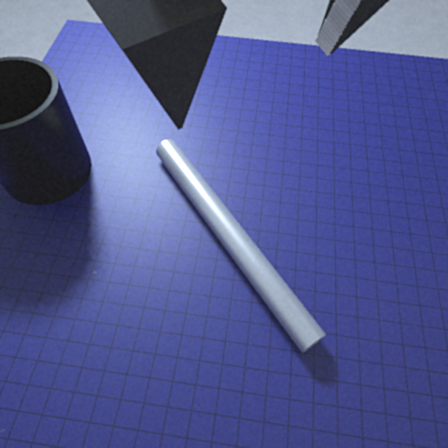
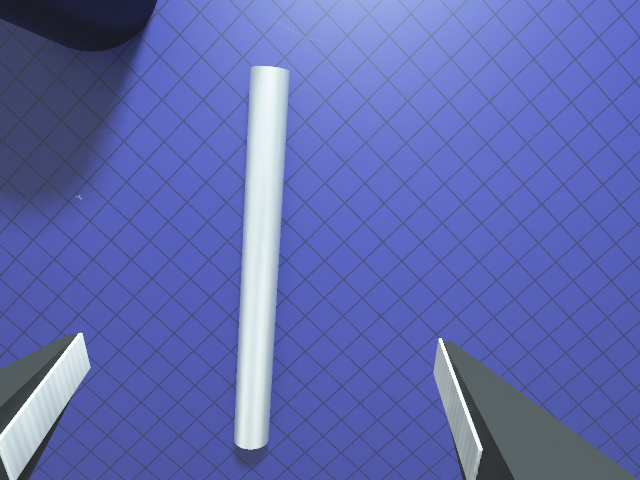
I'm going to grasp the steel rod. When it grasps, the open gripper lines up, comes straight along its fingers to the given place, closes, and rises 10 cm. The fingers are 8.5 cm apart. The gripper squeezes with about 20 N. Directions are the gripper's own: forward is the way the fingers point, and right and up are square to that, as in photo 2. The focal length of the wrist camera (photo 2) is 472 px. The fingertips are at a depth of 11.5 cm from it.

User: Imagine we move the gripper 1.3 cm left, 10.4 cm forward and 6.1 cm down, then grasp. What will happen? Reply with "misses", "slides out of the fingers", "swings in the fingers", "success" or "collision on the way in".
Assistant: success
